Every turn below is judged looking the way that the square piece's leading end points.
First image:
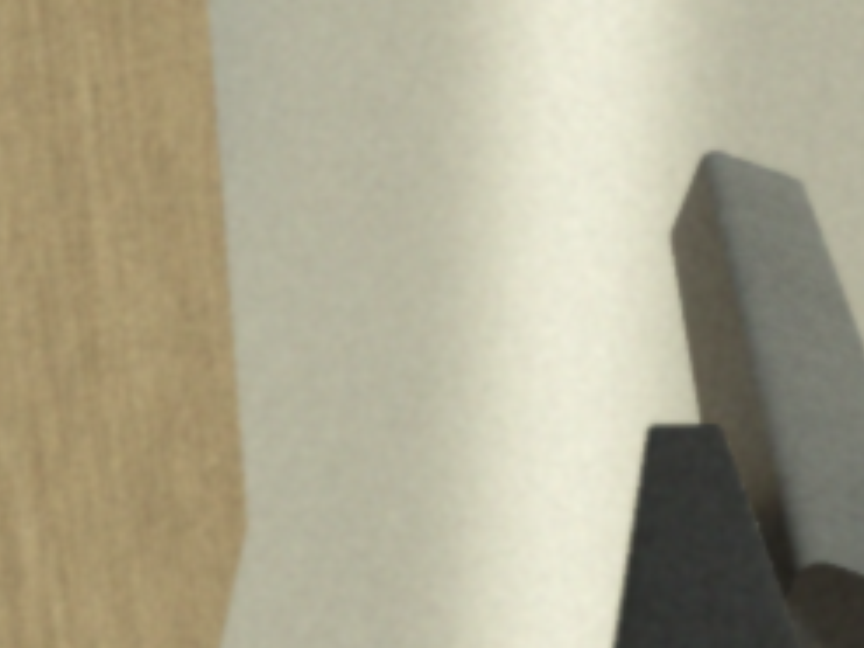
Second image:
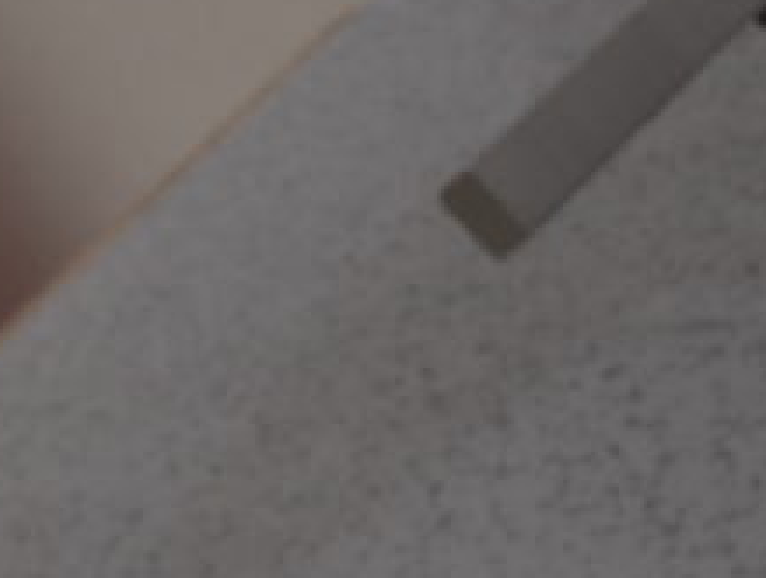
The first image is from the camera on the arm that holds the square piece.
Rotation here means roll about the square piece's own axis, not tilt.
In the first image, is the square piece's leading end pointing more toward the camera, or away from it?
away
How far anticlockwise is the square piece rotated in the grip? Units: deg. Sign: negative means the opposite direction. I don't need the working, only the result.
-20
